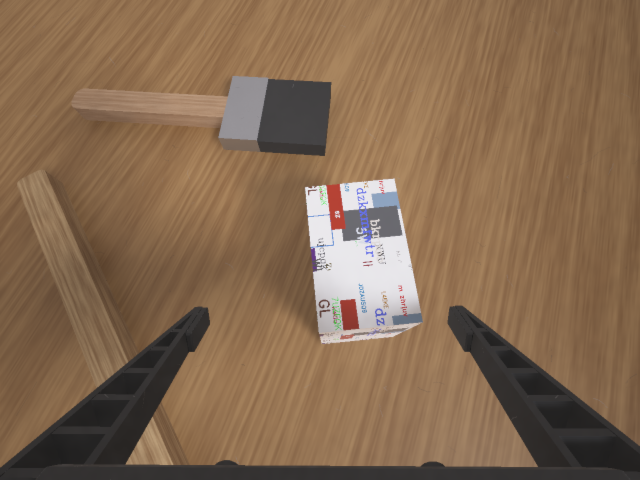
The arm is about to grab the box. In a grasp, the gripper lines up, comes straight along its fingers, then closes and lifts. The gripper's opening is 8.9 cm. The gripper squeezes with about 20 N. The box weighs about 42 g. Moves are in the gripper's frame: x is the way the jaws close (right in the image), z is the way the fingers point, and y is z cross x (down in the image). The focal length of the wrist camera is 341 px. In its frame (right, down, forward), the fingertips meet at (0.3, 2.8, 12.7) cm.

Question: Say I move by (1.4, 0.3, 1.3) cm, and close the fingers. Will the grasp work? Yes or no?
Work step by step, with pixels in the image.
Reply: Open fingertips: (255, 304) and (471, 303)
Their height above the table: 5.8 cm
Way in: clear.
The fingers overlap it by 1.3 cm from their tips.
Width at the pads: 4.0 cm
Once gripped, the pads press on it head-on.
Weight: about 42 g
Center of mass: (353, 270)
The pads can hold that.
Answer: Yes

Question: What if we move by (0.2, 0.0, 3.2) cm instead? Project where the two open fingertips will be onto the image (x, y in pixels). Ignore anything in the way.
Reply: (235, 277) and (428, 276)

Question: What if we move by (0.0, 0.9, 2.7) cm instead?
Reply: (230, 300) and (425, 299)

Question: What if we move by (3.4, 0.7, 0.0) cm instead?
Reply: (299, 331) and (536, 331)

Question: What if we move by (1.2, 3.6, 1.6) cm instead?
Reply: (256, 364) and (454, 364)

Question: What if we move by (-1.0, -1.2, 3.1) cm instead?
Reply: (206, 254) and (404, 253)

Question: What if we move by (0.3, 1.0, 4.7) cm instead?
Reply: (247, 282) and (420, 281)

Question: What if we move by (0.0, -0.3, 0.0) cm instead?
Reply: (208, 308) and (448, 307)
